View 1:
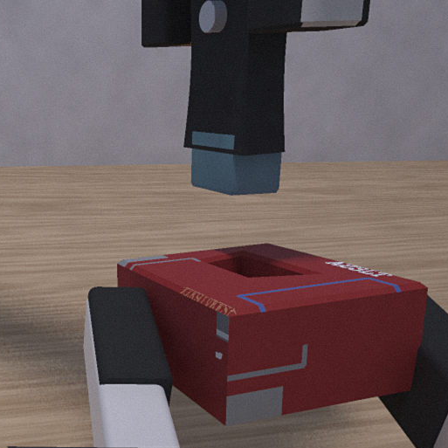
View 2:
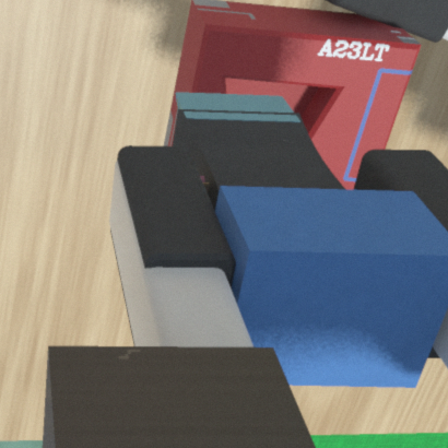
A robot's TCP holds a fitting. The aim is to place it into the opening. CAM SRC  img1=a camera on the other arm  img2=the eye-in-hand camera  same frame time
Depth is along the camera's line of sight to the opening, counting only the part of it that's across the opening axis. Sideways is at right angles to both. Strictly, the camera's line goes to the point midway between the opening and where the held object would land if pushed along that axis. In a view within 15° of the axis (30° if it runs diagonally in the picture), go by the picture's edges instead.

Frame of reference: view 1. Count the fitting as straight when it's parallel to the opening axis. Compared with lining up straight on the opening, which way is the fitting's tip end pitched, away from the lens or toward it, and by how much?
Away from the lens, 3°
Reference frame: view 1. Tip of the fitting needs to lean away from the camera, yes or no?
No
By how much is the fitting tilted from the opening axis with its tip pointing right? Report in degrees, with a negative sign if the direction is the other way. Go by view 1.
-1
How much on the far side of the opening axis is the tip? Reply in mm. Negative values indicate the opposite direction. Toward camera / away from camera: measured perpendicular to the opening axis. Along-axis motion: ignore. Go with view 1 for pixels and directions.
12
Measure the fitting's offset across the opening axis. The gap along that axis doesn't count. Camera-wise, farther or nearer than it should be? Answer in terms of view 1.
Farther
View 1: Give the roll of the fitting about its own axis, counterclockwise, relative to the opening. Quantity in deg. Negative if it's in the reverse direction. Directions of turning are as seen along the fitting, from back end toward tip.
2
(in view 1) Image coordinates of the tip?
(228, 188)
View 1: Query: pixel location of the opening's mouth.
(250, 264)
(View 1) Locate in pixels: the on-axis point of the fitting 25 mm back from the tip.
(236, 35)
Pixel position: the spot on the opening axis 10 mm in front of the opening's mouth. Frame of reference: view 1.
(253, 203)
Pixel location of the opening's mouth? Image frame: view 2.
(275, 109)
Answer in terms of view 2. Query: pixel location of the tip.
(223, 114)
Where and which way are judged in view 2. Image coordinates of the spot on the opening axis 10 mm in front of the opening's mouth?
(290, 134)
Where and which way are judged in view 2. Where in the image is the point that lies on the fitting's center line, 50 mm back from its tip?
(334, 317)
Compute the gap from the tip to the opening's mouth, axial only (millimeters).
11 mm
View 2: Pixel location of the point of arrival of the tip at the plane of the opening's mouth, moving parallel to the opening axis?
(211, 87)
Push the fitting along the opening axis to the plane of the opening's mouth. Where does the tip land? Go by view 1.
(227, 250)
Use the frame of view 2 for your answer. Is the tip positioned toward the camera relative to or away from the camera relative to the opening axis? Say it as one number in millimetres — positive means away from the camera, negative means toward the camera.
-9
